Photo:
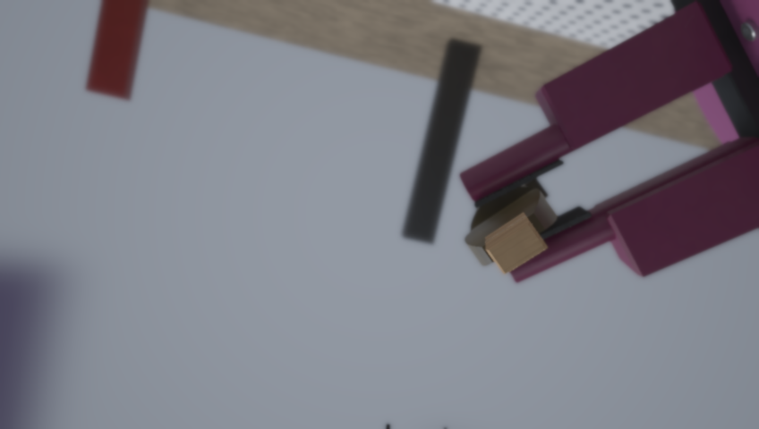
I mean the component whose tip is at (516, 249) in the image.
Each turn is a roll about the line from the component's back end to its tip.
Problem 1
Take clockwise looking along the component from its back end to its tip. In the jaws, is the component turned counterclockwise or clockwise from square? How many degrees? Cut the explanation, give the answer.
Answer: Clockwise, 7 deg
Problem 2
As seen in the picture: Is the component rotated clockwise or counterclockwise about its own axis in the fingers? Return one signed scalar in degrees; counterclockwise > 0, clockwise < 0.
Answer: 7
